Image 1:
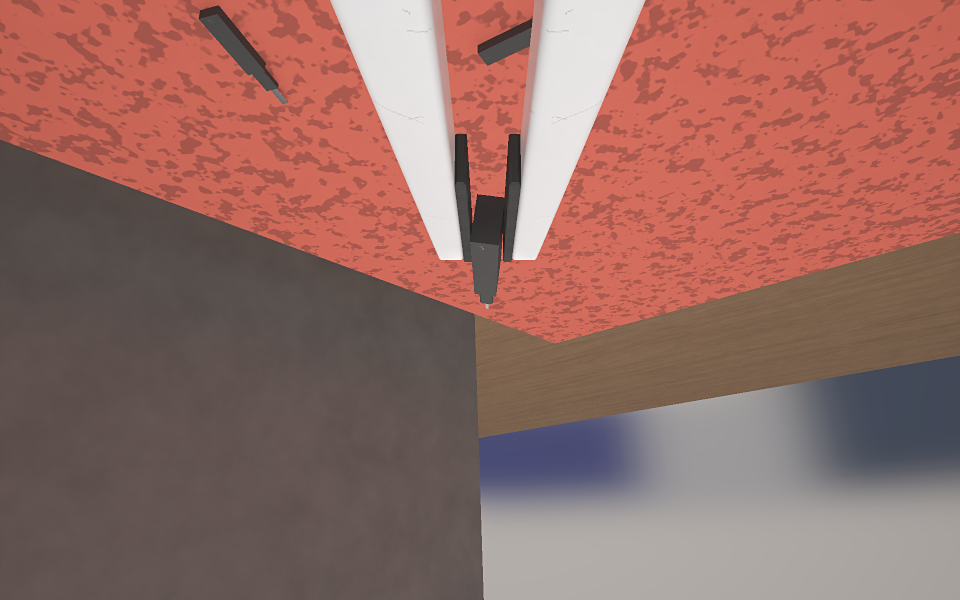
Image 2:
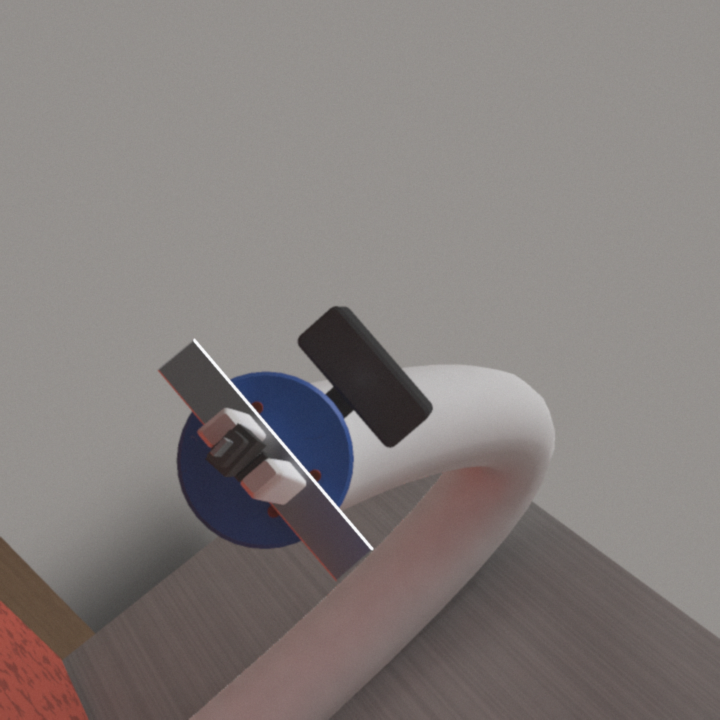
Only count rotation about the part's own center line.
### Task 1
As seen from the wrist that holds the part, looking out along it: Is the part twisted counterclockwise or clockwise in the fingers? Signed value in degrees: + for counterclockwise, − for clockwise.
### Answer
-7

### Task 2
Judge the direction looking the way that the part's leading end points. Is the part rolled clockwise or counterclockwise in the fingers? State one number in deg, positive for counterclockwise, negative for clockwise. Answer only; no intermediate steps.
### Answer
-7
